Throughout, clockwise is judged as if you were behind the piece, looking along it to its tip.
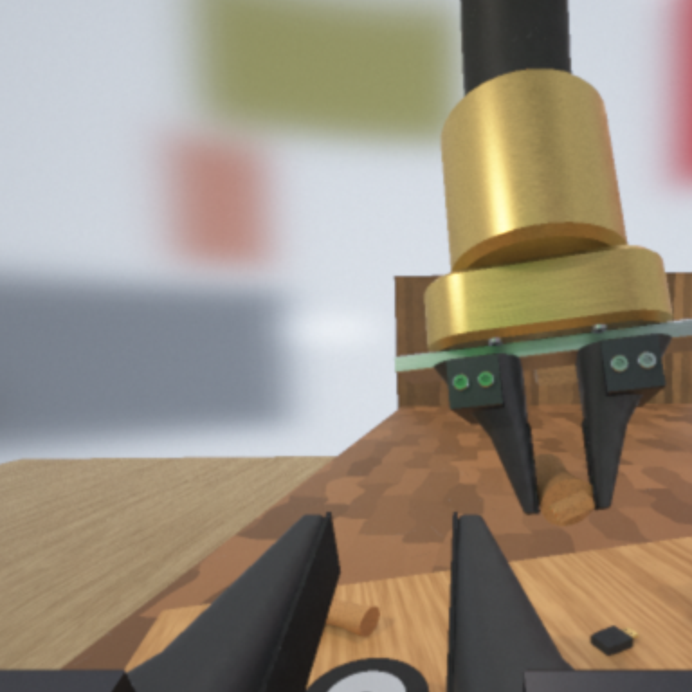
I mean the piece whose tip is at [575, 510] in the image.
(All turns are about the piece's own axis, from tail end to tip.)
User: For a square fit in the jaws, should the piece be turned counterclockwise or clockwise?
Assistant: counterclockwise

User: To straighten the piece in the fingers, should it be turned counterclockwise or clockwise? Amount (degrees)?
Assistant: counterclockwise, 16°
